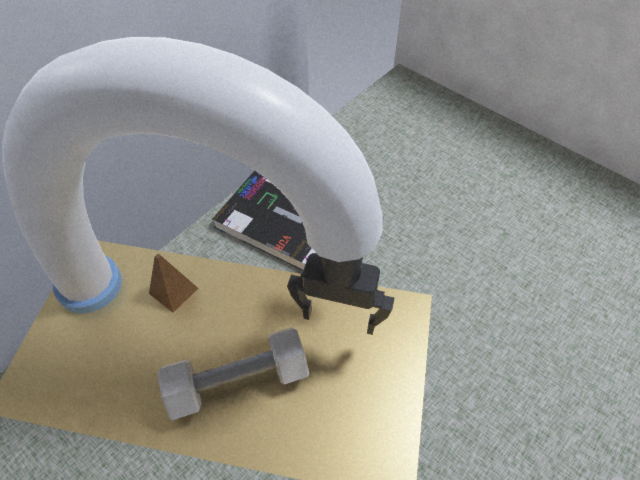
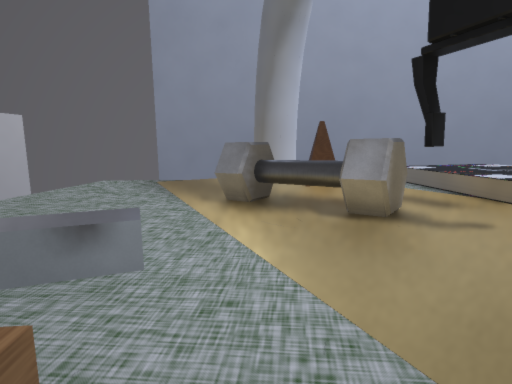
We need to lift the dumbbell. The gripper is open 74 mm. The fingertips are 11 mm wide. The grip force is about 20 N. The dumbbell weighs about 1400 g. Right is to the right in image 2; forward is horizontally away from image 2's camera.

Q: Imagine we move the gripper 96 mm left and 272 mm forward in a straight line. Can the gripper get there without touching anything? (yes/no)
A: no
